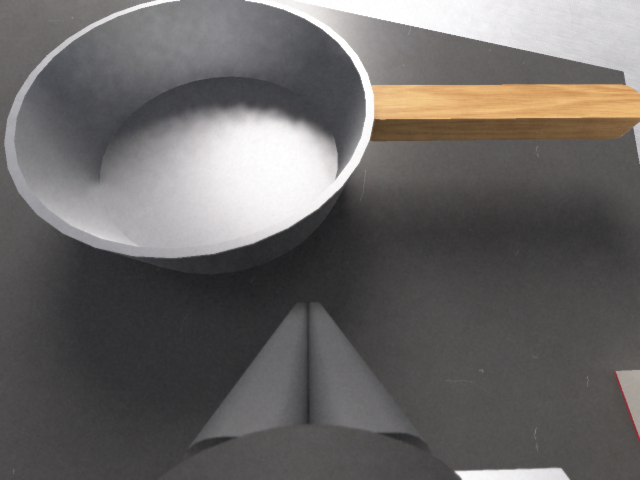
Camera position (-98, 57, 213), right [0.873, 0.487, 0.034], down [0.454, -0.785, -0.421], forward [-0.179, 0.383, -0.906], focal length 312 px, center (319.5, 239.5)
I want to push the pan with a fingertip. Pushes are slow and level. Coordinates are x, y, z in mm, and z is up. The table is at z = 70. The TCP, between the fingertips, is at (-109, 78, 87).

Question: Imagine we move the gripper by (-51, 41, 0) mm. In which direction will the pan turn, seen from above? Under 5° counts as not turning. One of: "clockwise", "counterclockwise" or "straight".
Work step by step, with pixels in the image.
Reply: The push goes from (308, 320) to (258, 191).
In the image, it goes mostly up.
The center of mass is at (236, 141).
The push's line passes through the center of mass.
Pushing up, through the center of mass, slides it with almost no turn.
Answer: straight
